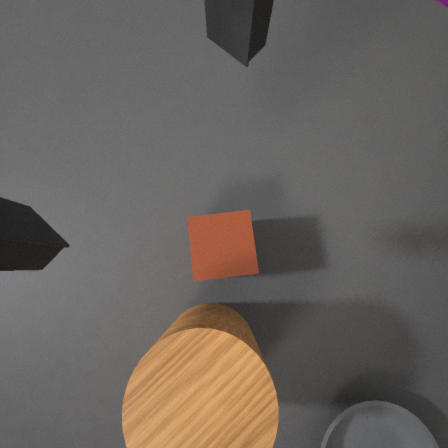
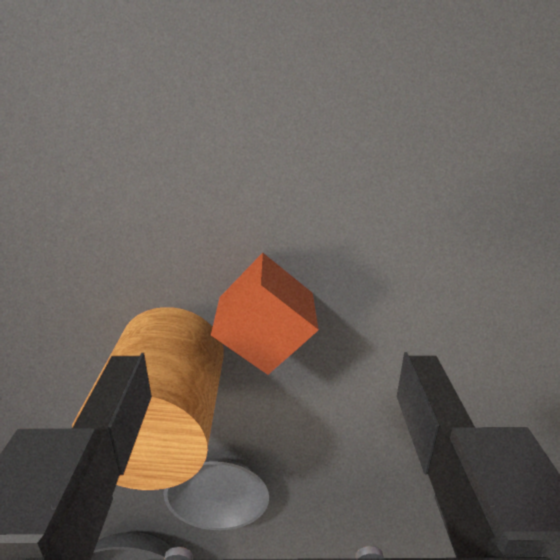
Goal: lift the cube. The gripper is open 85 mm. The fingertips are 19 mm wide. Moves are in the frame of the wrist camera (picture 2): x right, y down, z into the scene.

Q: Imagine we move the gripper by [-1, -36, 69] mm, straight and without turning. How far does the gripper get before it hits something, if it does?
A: All the way

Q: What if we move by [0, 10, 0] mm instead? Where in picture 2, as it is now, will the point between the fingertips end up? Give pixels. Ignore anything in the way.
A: [274, 403]

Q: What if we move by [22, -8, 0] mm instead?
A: [340, 351]

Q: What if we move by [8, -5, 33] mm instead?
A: [294, 345]

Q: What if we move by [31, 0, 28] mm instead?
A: [353, 359]

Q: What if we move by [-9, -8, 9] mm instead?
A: [251, 346]

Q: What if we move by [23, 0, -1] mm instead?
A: [343, 375]

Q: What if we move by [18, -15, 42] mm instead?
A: [316, 320]

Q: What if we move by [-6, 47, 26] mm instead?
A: [260, 478]
